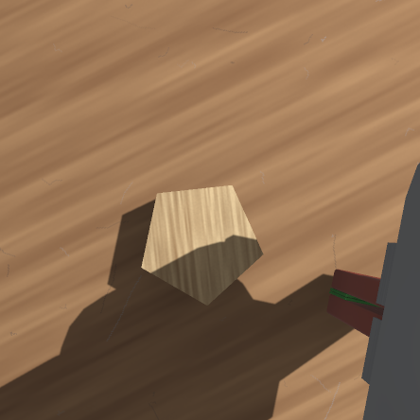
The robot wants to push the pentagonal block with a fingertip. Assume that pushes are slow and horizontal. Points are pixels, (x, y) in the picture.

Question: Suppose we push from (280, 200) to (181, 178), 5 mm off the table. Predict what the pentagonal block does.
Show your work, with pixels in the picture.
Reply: In the picture, it goes mostly left.
The center of mass is at (199, 240).
The push's line passes above the center of mass.
Pushing left, above the center of mass, turns it counterclockwise.
Answer: It slides, and turns counterclockwise by about 45° (seen from above).
